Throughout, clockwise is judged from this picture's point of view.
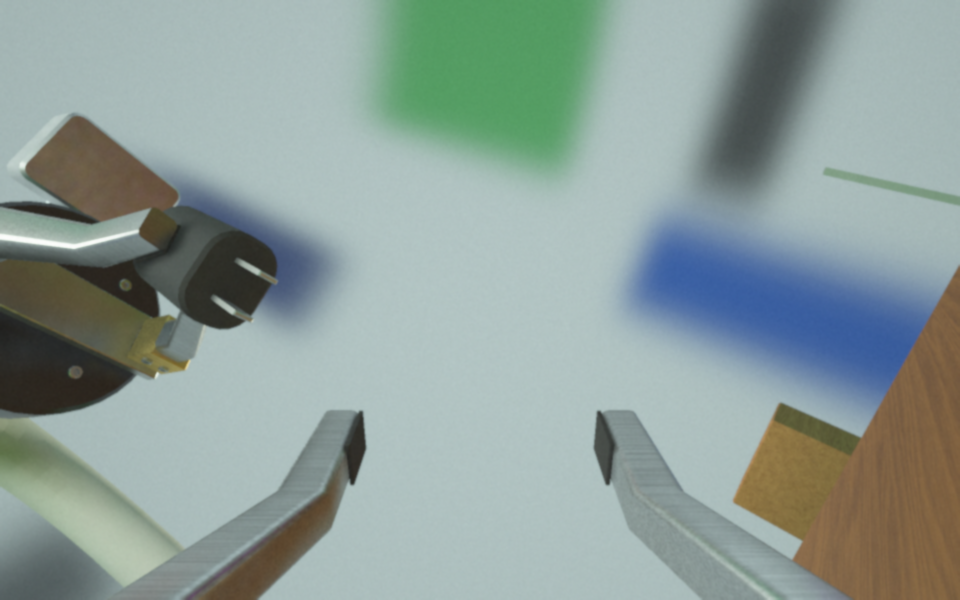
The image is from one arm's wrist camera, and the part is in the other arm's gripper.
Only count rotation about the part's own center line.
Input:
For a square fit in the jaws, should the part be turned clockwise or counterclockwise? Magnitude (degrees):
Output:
Clockwise, 8°
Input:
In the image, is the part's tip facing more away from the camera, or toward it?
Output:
Toward
